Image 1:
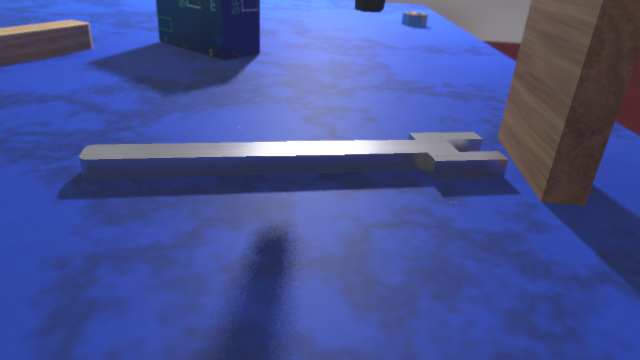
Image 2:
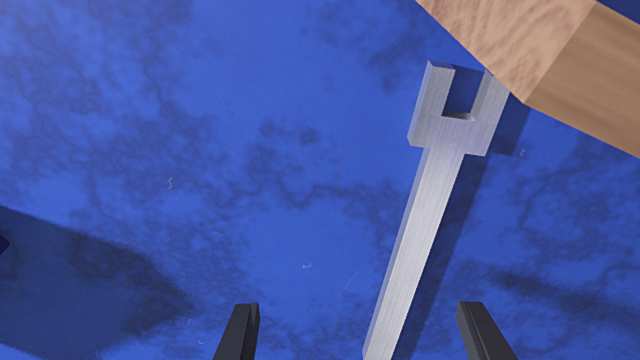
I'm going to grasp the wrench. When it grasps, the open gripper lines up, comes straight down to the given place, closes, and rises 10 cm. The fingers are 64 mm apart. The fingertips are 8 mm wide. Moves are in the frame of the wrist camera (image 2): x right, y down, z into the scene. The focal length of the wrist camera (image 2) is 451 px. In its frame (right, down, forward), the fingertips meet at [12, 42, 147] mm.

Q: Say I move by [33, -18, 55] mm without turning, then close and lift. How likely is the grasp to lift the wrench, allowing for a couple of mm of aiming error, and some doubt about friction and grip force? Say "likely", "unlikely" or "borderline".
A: likely

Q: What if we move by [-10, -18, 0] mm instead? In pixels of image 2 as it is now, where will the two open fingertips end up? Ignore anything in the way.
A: [228, 256] and [425, 254]
